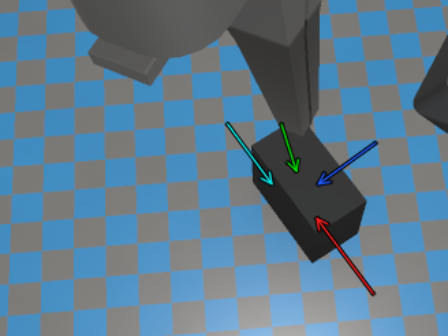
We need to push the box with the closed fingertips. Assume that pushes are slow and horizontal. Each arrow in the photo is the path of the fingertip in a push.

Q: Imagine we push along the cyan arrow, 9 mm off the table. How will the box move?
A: It slides, and turns counterclockwise by about 10° (seen from above).
